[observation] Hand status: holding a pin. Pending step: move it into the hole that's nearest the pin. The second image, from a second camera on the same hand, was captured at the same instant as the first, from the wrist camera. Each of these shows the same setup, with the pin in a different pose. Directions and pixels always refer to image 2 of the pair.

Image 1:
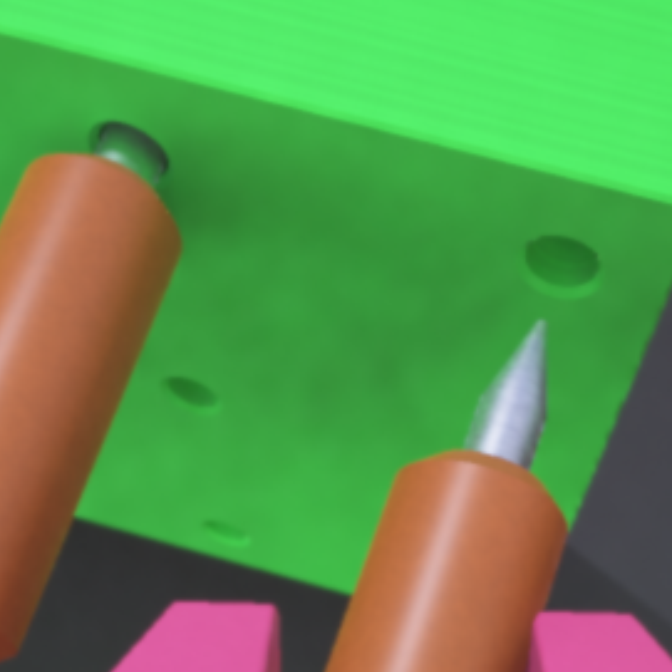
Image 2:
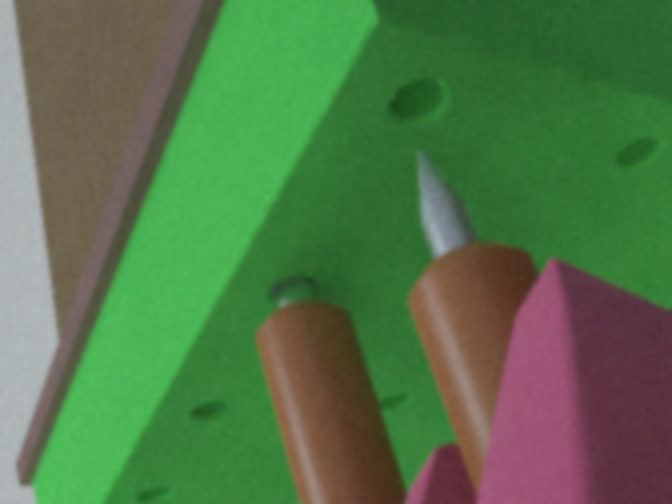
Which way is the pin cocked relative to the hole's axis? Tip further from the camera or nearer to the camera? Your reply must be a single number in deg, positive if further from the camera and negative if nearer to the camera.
-3
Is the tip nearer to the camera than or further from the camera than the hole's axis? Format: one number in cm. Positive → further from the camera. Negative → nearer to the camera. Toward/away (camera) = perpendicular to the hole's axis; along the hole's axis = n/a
-0.1

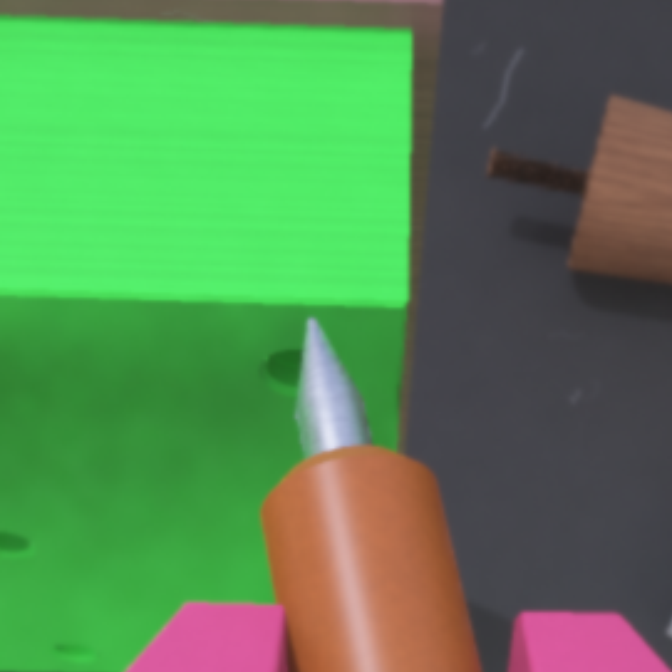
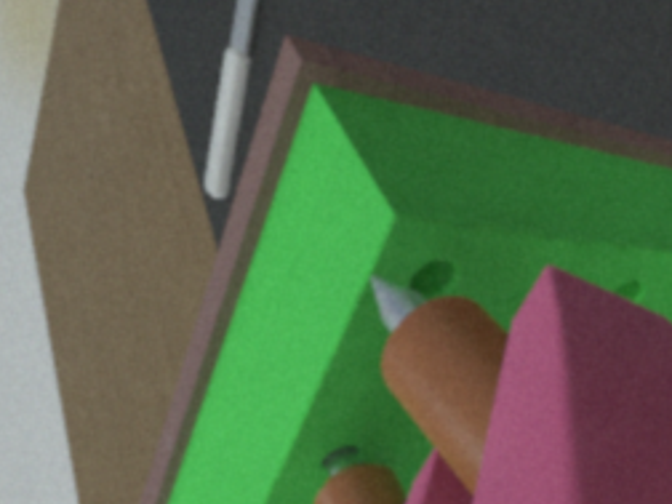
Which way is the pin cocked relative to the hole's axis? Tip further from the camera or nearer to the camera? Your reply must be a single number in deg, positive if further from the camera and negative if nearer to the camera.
+9
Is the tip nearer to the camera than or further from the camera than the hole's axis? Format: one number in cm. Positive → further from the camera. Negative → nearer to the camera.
-0.8

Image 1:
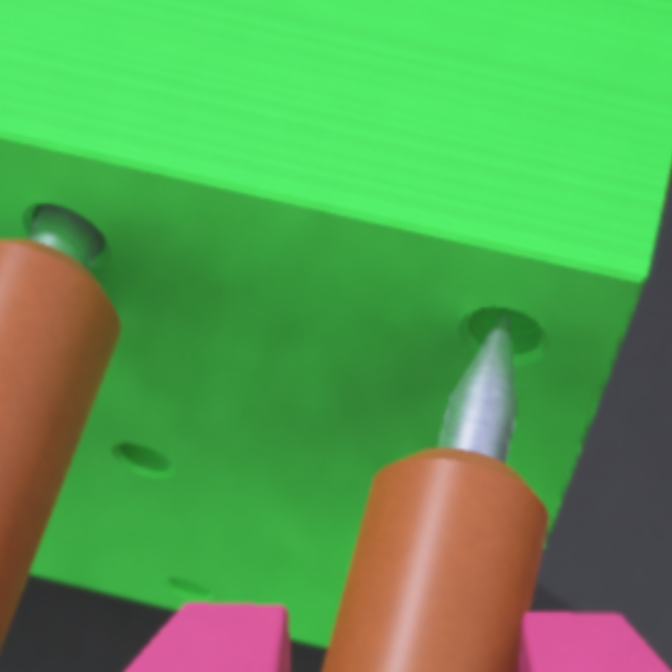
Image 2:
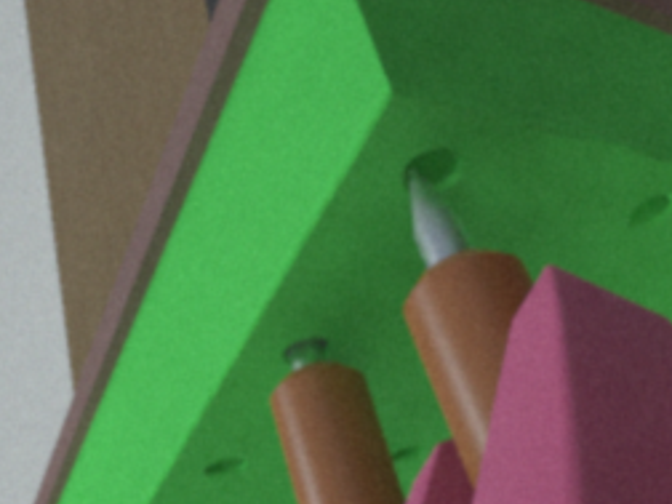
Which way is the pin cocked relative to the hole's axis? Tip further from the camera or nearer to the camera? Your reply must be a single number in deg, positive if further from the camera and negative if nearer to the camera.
-1
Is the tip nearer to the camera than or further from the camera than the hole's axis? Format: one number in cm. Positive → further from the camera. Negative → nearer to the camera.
-0.2

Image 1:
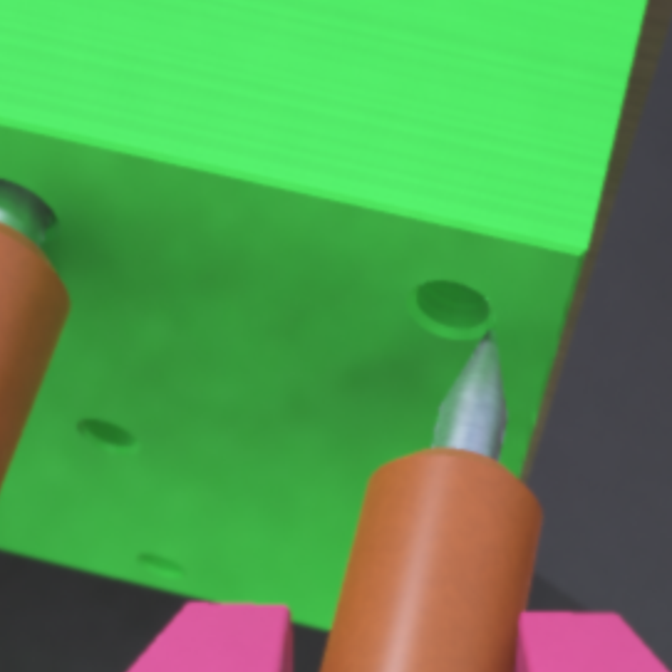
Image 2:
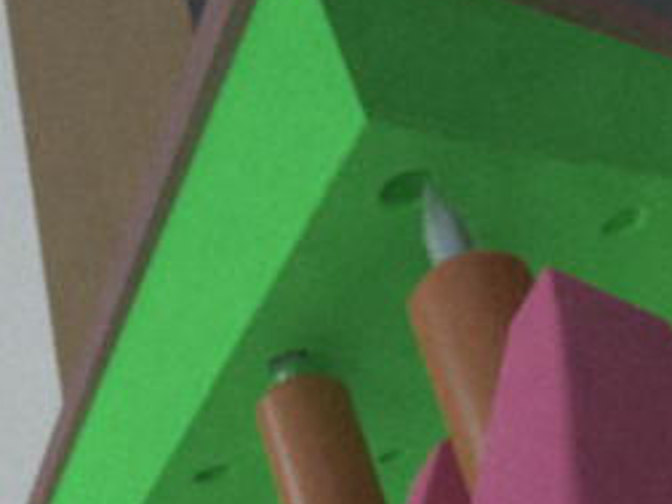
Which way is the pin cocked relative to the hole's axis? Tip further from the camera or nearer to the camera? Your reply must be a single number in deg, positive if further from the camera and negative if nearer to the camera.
+4
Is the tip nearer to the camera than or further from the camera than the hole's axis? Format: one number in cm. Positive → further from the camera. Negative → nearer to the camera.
-0.2

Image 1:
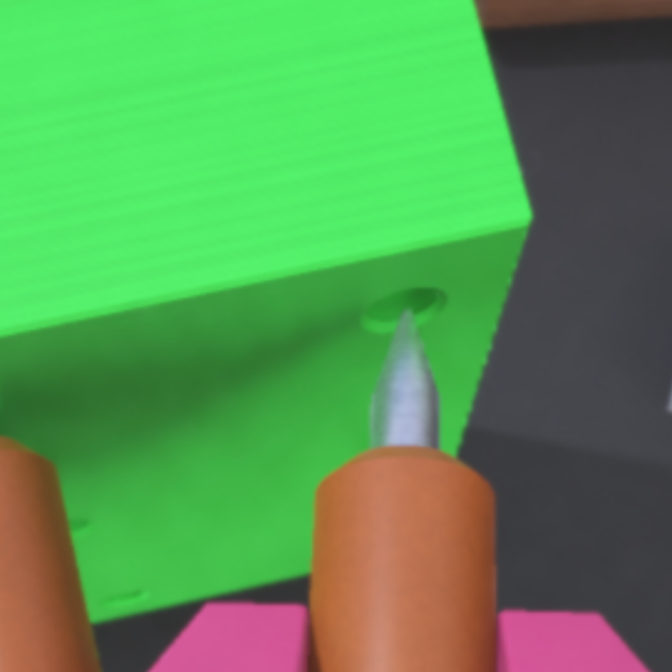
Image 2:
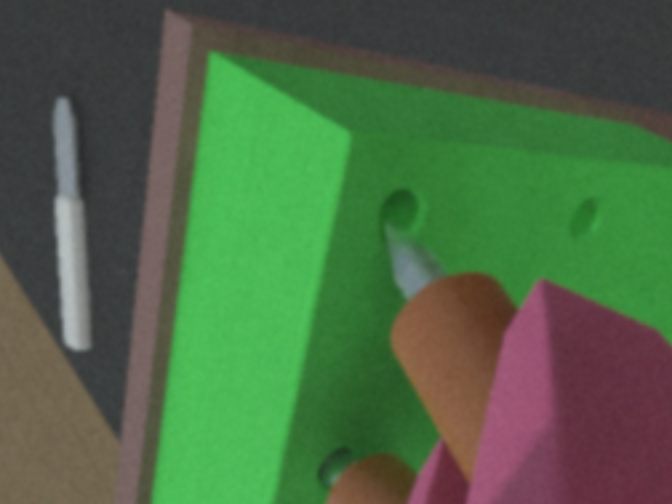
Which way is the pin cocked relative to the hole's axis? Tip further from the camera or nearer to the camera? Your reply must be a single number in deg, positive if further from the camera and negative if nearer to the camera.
+3
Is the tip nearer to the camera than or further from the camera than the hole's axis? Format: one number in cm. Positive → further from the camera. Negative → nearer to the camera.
-0.3
